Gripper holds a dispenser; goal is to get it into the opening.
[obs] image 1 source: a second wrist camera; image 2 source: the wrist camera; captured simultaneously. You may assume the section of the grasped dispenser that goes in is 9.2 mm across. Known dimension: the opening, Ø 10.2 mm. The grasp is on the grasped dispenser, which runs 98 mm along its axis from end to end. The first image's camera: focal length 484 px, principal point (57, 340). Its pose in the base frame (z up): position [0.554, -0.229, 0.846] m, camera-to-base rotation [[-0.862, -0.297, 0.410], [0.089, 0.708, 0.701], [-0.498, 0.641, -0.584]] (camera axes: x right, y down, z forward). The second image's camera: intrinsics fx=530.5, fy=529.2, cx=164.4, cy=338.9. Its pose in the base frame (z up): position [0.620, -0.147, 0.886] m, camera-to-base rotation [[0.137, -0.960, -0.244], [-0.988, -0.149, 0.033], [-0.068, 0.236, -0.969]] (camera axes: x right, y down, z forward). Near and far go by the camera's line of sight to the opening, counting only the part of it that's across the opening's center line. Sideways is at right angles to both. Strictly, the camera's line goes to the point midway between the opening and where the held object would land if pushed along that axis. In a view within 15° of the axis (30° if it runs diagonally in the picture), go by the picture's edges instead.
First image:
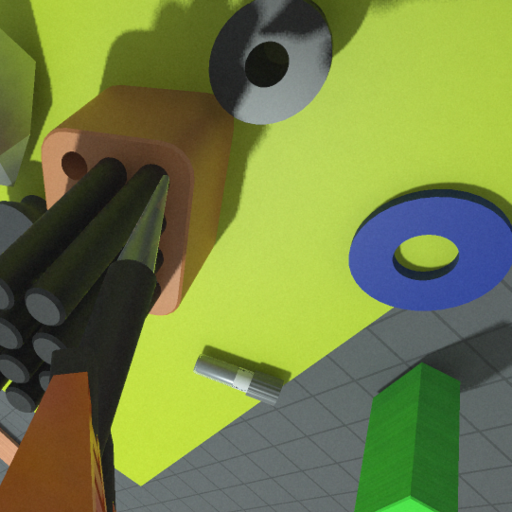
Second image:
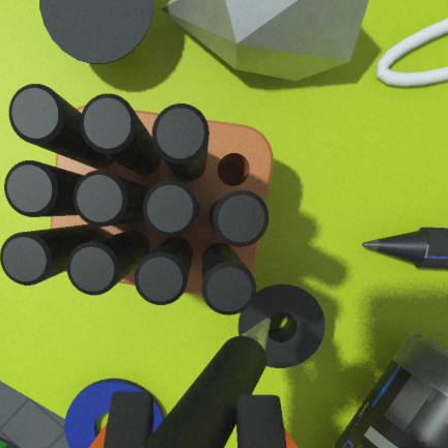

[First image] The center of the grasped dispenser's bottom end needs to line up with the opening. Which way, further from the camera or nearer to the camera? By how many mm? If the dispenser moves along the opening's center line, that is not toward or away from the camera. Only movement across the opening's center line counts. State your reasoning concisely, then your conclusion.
Leading end at (165, 177), opening at (74, 166)
Gap along the axis ≈ 26.4 mm
Pushed straight in, it lands at (200, 136)
Its miss has a component of 113.1 px nearer to the camera
Scale that way ≈ 2.88 px/mm
Offset = 113.1 / 2.88 = 39.3 mm
Final answer: 39.3 mm further
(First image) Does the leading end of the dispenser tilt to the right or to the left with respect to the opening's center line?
left
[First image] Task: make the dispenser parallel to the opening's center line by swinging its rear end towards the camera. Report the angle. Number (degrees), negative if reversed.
7
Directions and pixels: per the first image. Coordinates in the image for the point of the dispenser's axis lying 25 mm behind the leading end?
(139, 254)
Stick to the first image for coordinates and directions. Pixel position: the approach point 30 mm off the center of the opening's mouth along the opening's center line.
(27, 208)
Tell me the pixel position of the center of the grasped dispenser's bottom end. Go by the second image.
(267, 321)
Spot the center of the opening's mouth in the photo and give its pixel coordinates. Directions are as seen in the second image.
(233, 169)
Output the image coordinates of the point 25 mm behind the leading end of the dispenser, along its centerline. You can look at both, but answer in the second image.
(248, 349)
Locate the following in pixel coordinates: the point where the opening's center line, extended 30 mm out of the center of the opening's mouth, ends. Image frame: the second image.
(240, 161)
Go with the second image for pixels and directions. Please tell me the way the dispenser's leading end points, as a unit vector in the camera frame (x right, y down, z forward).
[0.35, -0.31, 0.88]
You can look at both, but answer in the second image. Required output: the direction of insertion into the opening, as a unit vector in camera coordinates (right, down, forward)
[0.07, -0.24, 0.97]
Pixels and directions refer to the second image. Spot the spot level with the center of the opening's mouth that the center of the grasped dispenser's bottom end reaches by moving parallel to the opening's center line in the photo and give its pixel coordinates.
(257, 305)
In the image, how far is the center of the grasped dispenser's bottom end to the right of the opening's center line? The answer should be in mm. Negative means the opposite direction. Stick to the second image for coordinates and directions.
9.5
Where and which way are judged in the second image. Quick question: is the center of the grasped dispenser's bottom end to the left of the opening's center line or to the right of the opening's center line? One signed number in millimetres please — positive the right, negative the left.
9.5
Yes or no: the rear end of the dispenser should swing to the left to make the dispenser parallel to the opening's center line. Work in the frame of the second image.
no
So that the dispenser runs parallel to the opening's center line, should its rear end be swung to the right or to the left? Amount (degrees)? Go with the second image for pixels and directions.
17° right
